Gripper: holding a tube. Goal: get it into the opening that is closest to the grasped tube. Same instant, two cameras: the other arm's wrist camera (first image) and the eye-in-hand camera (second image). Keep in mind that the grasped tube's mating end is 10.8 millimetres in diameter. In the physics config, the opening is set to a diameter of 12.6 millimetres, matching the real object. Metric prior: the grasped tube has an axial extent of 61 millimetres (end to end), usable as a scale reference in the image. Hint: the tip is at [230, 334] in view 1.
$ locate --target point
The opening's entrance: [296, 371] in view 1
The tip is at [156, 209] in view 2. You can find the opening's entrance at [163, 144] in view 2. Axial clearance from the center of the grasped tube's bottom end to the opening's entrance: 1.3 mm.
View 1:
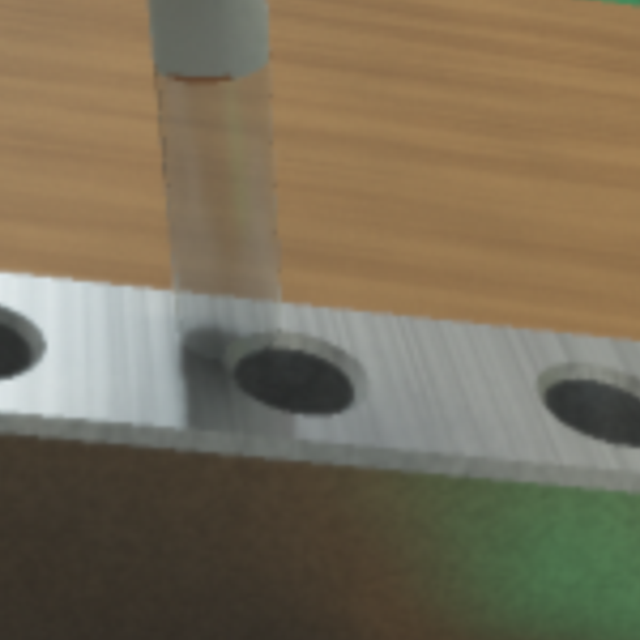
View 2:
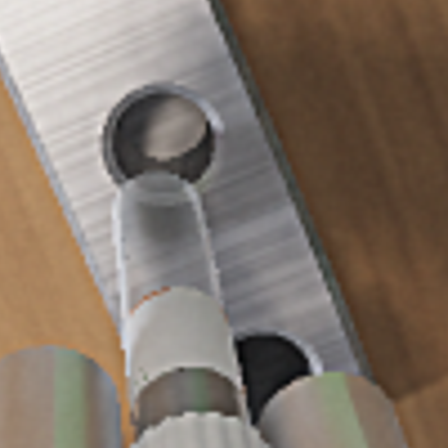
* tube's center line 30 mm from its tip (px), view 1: [211, 59]
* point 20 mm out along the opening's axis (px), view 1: [339, 198]
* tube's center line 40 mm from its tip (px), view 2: [184, 387]
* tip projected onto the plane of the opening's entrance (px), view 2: [156, 206]
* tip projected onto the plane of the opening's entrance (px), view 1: [228, 344]

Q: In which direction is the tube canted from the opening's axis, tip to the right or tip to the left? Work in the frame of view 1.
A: right

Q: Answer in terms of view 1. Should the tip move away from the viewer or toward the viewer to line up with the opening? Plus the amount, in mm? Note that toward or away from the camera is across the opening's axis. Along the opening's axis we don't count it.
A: toward, 2.1 mm

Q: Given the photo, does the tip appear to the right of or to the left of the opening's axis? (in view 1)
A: left

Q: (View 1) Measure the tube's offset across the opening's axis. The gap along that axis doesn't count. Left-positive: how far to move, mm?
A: -7.4 mm
